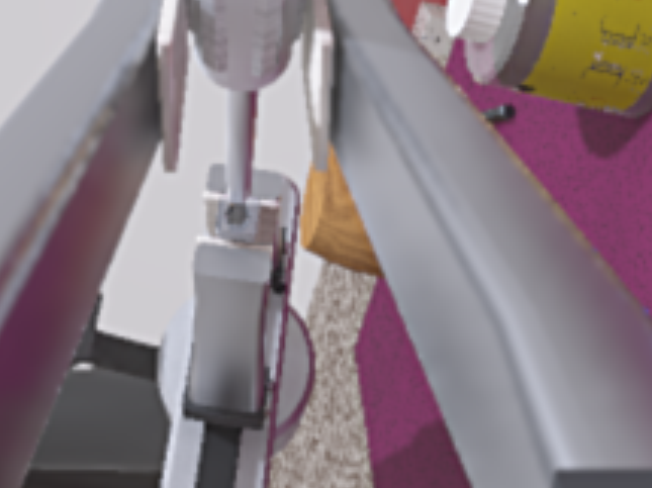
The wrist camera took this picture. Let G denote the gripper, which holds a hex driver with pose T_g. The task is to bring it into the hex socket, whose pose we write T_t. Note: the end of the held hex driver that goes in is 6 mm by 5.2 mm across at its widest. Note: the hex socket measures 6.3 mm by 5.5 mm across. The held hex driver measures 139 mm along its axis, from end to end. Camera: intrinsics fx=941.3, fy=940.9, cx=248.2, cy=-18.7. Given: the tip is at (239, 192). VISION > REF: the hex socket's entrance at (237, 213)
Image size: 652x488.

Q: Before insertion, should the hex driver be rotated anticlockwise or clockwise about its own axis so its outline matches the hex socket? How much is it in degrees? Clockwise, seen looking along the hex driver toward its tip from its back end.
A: Hard to tell from this view: probably between 4° clockwise and 26° anticlockwise. I'd look again from closer, or from another side.
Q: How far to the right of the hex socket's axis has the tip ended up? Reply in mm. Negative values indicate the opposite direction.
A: 0
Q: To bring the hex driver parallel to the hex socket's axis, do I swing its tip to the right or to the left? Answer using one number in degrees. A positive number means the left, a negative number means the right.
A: -1
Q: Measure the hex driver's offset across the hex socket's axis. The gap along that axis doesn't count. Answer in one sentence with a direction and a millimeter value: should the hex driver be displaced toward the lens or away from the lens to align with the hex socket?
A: It should be displaced 2 mm toward the lens.
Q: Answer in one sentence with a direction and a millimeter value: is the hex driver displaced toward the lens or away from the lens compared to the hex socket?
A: It is displaced 2 mm away from the lens.
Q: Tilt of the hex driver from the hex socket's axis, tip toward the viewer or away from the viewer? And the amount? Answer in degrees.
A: 0°
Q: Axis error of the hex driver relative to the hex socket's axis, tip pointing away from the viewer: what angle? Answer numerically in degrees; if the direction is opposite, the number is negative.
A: 0
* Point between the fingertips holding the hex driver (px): (245, 3)
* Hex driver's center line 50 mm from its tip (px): (241, 118)
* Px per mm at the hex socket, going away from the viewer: 4.0
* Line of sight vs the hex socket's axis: 15°
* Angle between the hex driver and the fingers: 54°
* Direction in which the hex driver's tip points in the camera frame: [-0.02, 0.48, 0.87]
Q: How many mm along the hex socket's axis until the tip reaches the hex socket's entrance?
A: Hard to tell at this size: about 0 to 25 mm. A closer look would settle it.
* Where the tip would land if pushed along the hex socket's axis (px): (239, 204)
